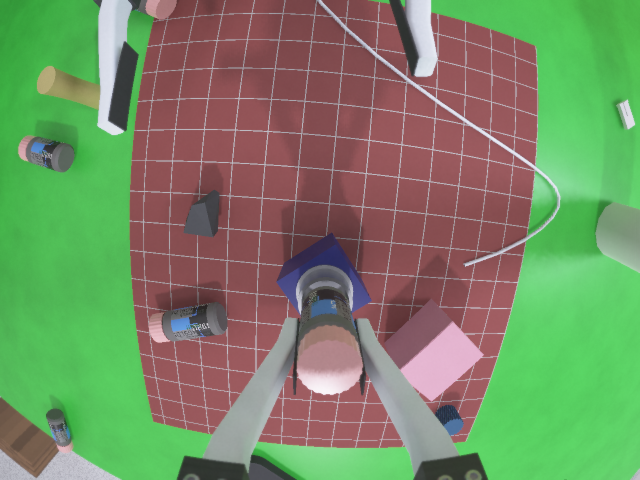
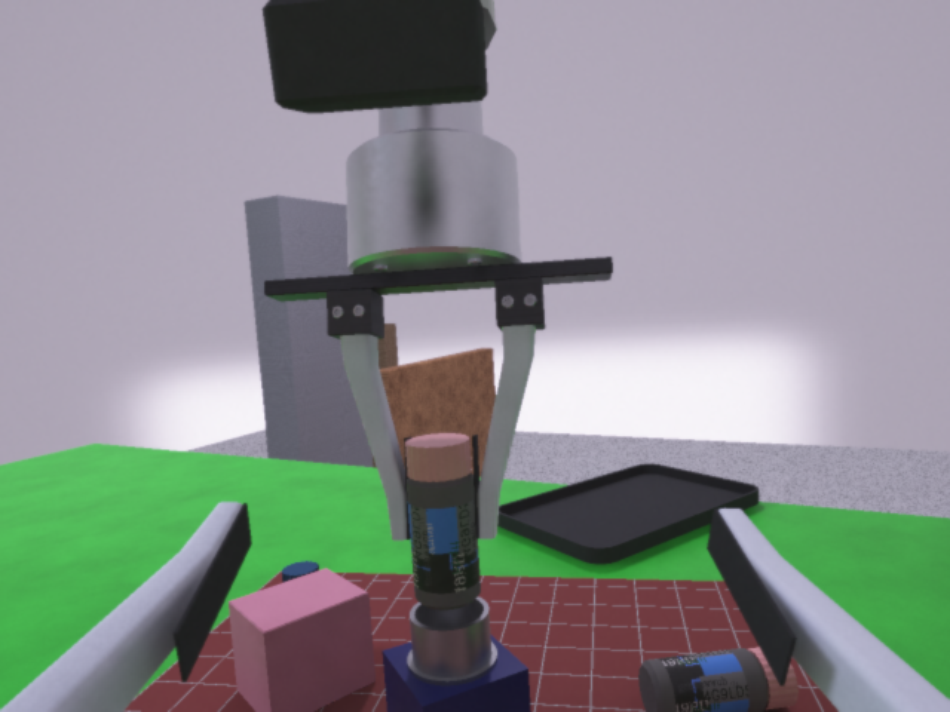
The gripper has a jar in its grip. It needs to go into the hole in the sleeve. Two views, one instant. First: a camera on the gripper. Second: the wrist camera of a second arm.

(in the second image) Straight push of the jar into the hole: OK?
Yes. It's lined up and straight, so push it straight in.
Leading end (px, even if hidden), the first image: (325, 307)
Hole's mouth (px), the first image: (325, 303)
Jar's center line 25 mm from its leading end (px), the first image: (327, 327)
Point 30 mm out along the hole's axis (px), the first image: (327, 327)
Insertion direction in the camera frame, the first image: [-0.02, -0.19, 0.98]
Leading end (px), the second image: (448, 597)
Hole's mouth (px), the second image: (449, 610)
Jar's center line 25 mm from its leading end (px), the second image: (443, 531)
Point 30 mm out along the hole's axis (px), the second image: (443, 531)
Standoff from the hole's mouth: 5 mm
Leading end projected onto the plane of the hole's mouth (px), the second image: (449, 610)
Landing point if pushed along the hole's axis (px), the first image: (325, 303)
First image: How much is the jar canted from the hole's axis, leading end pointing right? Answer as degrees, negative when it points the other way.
0.0
